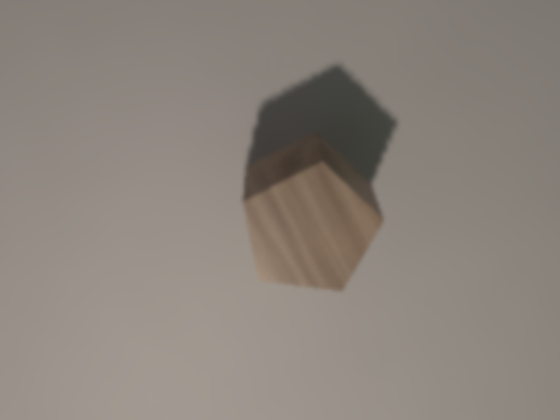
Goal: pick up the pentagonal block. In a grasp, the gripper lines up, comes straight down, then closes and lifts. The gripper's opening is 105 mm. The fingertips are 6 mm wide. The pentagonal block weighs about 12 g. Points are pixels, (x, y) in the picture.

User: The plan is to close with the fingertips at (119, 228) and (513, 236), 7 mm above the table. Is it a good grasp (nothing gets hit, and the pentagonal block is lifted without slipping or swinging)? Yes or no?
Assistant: Yes
